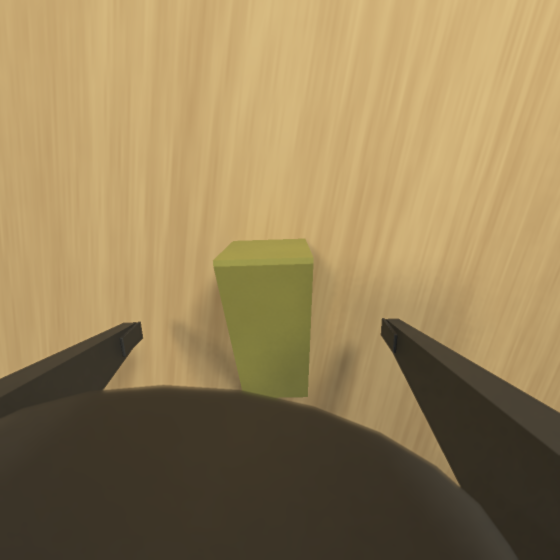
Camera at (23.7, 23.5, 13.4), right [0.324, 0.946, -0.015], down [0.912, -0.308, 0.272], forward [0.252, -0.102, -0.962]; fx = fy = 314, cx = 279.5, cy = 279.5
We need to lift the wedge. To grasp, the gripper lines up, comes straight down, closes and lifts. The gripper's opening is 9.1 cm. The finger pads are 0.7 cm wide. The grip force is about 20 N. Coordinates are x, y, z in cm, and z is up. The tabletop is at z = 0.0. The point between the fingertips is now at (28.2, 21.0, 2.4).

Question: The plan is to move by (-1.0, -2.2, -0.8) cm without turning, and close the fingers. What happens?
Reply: It's held firmly, and lifts cleanly.

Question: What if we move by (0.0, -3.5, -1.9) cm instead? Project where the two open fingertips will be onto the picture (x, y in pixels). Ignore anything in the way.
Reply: (91, 334) and (291, 331)

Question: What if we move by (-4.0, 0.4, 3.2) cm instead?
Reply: (34, 238) and (396, 231)

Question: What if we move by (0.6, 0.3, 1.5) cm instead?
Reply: (137, 360) and (406, 357)
